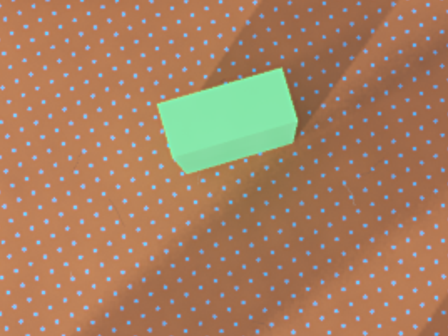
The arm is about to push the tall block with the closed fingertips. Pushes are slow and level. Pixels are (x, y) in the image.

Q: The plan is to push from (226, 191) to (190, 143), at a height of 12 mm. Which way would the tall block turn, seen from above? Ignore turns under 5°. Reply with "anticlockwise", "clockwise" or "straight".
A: clockwise
